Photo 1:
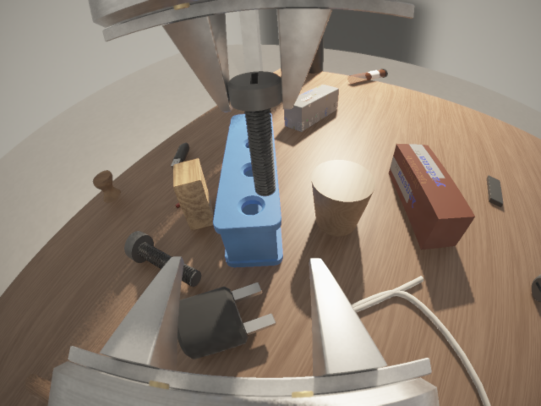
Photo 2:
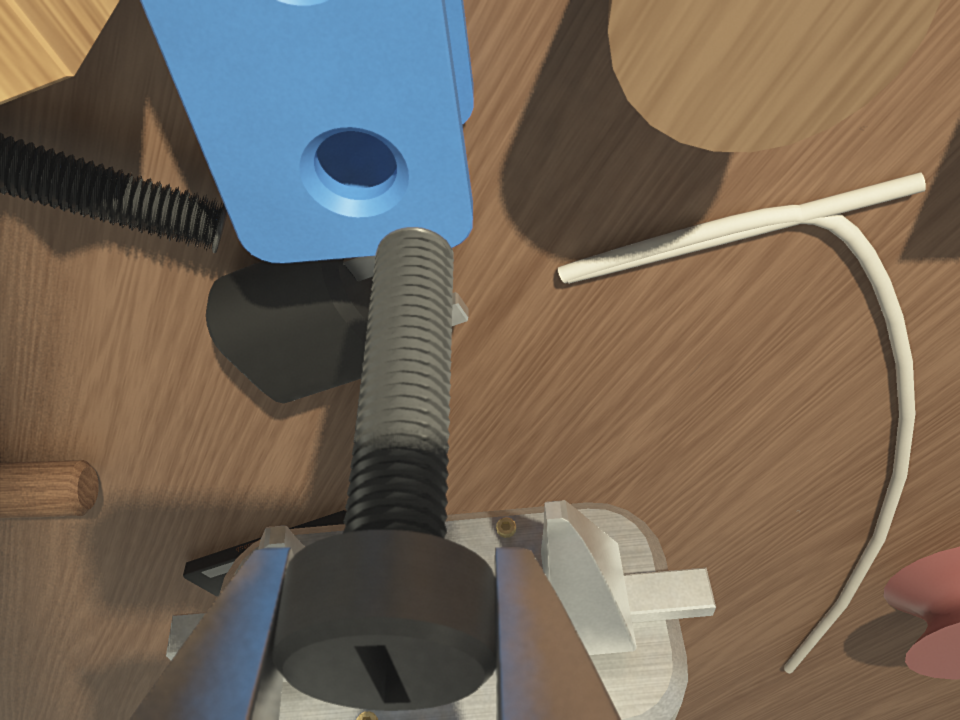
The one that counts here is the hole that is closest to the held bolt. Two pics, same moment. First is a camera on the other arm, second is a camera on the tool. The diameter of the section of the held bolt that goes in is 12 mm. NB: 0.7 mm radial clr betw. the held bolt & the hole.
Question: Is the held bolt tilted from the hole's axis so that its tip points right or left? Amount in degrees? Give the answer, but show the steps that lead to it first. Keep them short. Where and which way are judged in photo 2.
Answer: Tip at x=415, y=255
50 mm back along its center line: x=393, y=557
If it were straight, that would be at x=392, y=554
The difference has a component of 1.0 px right
At about 9.0 px/mm, that's 1.0 / 9.0 = 0.1 mm
Its rear end leans asin(0.1 / 50) = 0° that way
So: 0 degrees
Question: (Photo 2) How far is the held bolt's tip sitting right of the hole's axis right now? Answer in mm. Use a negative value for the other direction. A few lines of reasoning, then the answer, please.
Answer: Tip at x=415, y=255, hole at x=354, y=174
Gap along the axis ≈ 15.6 mm
Pushed straight in, it lands at x=419, y=191
Its miss has a component of 66.8 px right
Scale that way ≈ 6.28 px/mm
Offset = 66.8 / 6.28 = 10.6 mm
So: 10.6
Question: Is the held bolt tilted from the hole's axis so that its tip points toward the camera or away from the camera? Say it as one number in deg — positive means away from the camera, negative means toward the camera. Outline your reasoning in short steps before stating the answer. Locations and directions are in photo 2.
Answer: Tip at x=415, y=255
50 mm back along its center line: x=393, y=557
If it were straight, that would be at x=392, y=554
The difference has a component of 2.7 px away from the camera
At about 4.45 px/mm, that's 2.7 / 4.45 = 0.6 mm
Its rear end leans asin(0.6 / 50) = 1° that way, so its tip points toward the camera
So: -1
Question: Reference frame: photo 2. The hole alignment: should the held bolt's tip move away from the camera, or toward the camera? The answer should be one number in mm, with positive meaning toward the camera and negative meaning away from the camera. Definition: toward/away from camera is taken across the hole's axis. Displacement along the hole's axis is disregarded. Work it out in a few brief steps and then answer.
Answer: Photo 2: tip at x=415, y=255, hole at x=354, y=174
Photo 1: tip at x=265, y=189, hole at x=251, y=205
Let g be the gap along the axis, d the offset away from photo 2's camera, and s the offset to the right in photo 2
s ≈ 10.6 mm
In photo 2 it looks 10.0 mm out along the axis: 0.6 g + 0.8 d - 0.05 s = 10.0
In photo 1 it looks 7.2 mm out along the axis: 0.71 g - 0.64 d - 0.28 s = 7.2
Solving: g = 15.6 mm, d = 1.4 mm
So: 1.4
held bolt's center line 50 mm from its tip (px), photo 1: x=257, y=106
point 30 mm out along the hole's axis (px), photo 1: x=244, y=165
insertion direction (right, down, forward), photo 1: [0.06, 0.71, 0.70]
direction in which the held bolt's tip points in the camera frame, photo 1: [0.06, 0.70, 0.71]
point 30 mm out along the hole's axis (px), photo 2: x=333, y=307
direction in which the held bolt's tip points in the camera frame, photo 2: [0.00, -0.76, 0.65]
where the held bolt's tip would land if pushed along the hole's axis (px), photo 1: x=267, y=209
